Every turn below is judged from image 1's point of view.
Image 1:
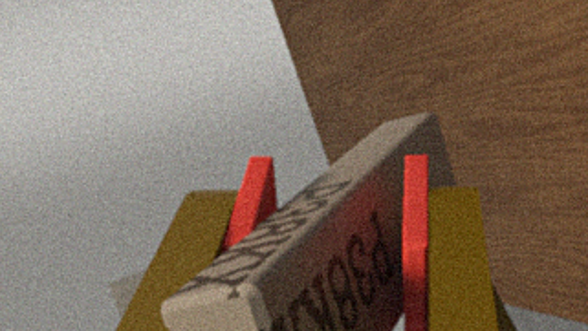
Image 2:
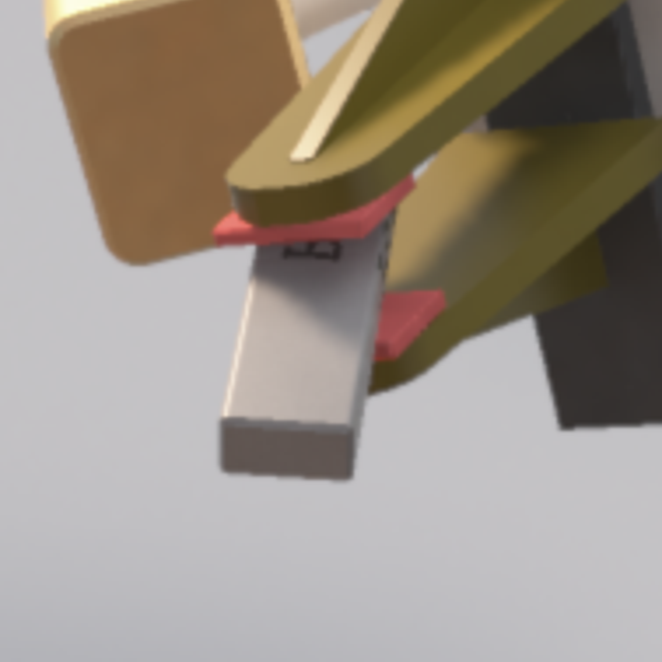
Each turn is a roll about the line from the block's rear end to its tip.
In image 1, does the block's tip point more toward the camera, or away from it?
away
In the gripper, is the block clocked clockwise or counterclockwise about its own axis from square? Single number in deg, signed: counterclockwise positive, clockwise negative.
16
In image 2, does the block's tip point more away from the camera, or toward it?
toward
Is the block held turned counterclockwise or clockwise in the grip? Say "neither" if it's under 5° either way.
counterclockwise
